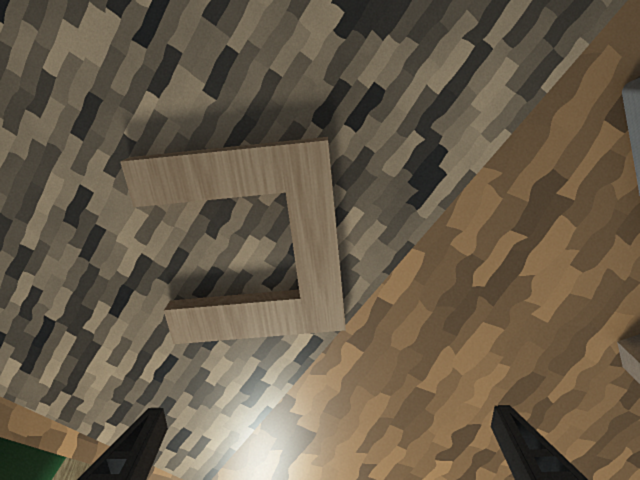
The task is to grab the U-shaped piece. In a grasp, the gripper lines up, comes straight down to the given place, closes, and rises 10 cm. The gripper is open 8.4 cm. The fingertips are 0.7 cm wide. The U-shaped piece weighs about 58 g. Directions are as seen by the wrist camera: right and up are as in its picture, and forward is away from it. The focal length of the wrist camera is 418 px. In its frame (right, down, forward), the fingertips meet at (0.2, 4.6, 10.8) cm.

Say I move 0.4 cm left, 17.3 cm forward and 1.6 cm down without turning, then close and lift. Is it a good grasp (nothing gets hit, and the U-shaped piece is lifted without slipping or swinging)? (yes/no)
no

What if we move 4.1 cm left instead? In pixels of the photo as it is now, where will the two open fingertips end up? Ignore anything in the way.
(8, 418) and (332, 415)

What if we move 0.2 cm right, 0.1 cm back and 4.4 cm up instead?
(171, 246) and (500, 242)

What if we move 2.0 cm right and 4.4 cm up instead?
(241, 248) and (568, 244)

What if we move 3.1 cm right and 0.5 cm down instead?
(285, 438) and (612, 436)
